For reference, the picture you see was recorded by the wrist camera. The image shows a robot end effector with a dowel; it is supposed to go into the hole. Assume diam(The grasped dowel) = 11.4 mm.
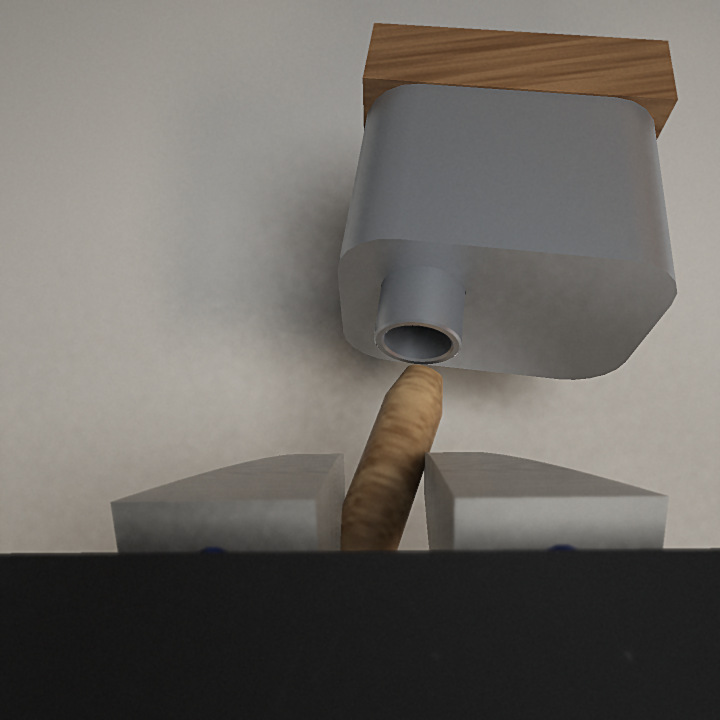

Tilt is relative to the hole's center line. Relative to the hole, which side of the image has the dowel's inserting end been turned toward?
Right
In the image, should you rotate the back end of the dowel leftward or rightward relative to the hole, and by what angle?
Rightward, 13°
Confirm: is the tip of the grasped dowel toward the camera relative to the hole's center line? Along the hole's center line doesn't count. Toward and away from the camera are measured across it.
No
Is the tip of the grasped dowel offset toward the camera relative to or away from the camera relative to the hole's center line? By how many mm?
10 mm away
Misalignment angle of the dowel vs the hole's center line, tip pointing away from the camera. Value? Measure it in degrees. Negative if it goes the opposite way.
+1
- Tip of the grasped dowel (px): [424, 375]
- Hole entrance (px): [417, 344]
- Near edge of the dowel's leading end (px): [425, 366]
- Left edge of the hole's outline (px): [383, 341]
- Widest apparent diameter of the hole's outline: 68 px
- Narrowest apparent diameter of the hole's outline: 34 px
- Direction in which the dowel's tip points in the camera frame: [0.35, -0.83, 0.44]
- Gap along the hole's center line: 1 mm
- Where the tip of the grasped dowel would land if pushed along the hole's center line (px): [424, 370]
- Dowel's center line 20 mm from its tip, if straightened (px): [414, 474]
